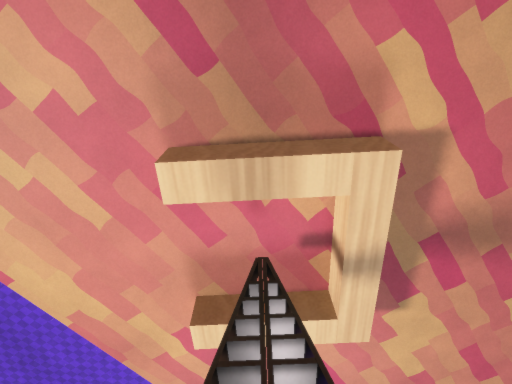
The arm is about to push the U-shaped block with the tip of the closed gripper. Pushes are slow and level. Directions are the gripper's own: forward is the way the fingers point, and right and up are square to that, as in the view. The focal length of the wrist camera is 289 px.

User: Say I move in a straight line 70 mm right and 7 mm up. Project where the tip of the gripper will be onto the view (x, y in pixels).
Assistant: [396, 247]

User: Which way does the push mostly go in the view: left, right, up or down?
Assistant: right

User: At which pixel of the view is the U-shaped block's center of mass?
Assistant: [299, 252]

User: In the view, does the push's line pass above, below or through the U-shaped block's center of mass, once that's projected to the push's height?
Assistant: Through it

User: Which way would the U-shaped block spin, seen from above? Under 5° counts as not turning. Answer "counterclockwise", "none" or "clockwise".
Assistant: none
